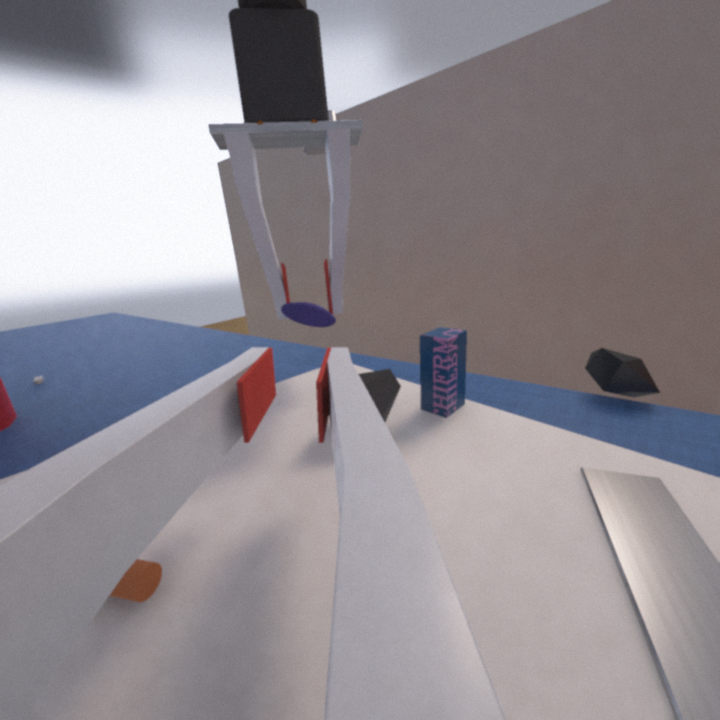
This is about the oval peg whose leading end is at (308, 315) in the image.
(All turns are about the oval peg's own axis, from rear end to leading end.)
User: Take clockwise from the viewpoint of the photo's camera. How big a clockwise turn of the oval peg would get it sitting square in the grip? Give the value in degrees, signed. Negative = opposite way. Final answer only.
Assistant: -20

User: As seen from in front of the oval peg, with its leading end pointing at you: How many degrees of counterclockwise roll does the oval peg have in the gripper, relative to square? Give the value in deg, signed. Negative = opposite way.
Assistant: -20

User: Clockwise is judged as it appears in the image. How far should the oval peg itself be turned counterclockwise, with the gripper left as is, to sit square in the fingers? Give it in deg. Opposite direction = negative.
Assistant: 20

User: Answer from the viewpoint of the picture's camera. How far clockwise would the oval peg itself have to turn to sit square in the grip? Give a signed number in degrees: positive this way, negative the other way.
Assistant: -20
